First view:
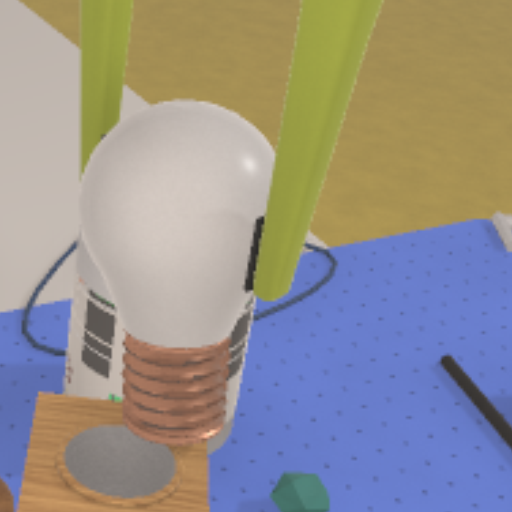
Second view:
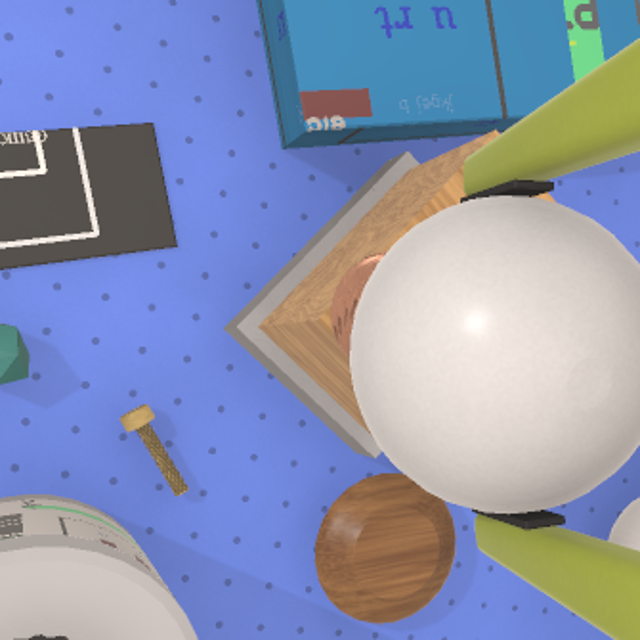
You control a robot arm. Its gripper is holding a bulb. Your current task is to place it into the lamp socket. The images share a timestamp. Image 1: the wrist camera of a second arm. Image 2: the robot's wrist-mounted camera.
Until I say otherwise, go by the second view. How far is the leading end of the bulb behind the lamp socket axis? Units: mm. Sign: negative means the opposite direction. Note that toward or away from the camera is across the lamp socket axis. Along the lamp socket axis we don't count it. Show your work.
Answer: The second view: leading end at (388,312), lamp socket at (466,303)
The first view: leading end at (173,421), lamp socket at (120,460)
Let g be the gap along the axis, d the offset away from the second view's camera, and s the offset downward in the second view
s ≈ 0.0 mm
In the second view it looks -16.4 mm out along the axis: 0.44 g + 0.9 d = -16.4
In the first view it looks 11.2 mm out along the axis: 0.78 g - 0.5 d + 0.38 s = 11.2
Solving: g = 2.0 mm, d = -19.2 mm
Answer: -19.2
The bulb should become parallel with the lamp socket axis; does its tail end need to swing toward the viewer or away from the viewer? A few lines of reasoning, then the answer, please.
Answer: Leading end at (388,312)
50 mm back along its center line: (492,349)
If it were straight, that would be at (503,300)
The difference has a component of 14.4 px toward the viewer
At about 5.53 px/mm, that's 14.4 / 5.53 = 2.6 mm
Its tail end leans asin(2.6 / 50) = 3° that way, so its leading end points away from the viewer
Answer: away
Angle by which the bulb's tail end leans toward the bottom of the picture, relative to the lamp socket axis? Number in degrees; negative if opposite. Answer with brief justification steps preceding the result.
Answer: Leading end at (388,312)
50 mm back along its center line: (492,349)
If it were straight, that would be at (503,300)
The difference has a component of 47.4 px toward the bottom of the picture
At about 6.29 px/mm, that's 47.4 / 6.29 = 7.5 mm
Its tail end leans asin(7.5 / 50) = 9° that way, so its leading end points toward the top of the picture
Answer: +9
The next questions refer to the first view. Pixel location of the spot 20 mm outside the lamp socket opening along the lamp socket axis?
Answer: (128,391)
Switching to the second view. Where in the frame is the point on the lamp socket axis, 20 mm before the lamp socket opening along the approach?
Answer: (511,298)
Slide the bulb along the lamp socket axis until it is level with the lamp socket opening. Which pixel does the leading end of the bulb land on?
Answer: (385,313)
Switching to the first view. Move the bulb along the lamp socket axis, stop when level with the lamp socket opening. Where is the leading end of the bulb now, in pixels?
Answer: (172,427)
